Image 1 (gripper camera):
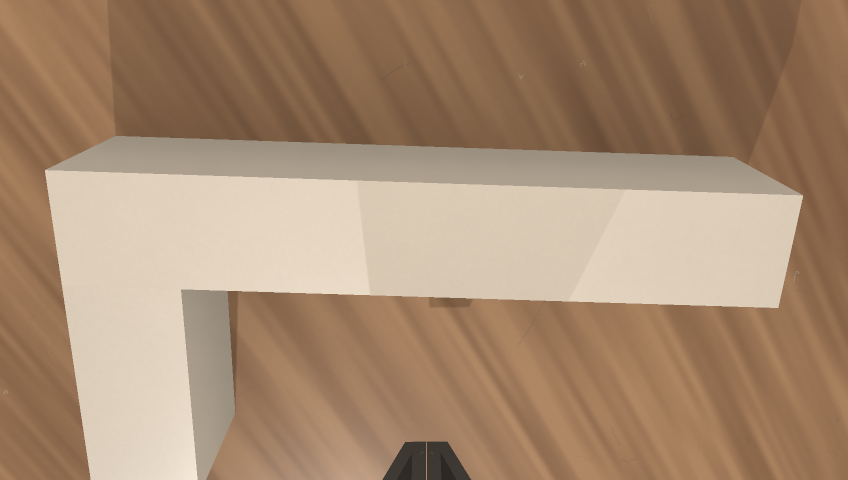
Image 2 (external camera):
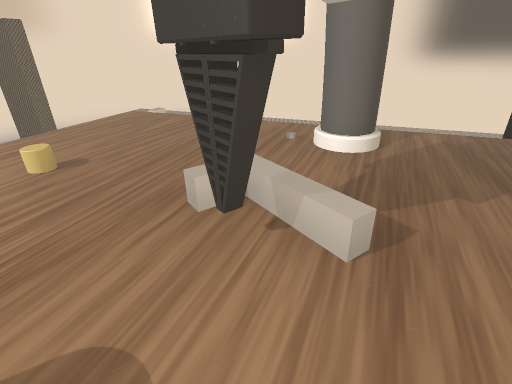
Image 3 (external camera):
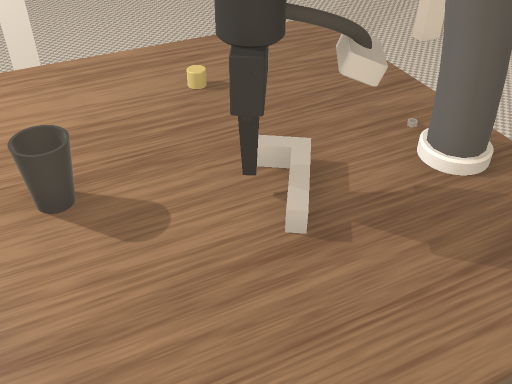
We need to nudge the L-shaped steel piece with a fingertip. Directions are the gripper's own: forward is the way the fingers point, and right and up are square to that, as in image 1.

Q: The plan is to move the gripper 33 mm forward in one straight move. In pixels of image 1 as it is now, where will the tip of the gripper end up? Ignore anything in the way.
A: [425, 391]

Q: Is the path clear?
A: No

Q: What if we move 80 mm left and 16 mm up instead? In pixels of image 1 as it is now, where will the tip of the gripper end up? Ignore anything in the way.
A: [56, 412]
